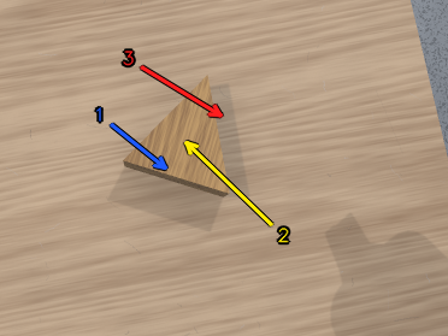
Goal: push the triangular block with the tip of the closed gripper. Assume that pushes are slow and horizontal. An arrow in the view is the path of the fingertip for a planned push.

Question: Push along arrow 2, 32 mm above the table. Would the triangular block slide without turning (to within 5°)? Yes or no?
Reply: No
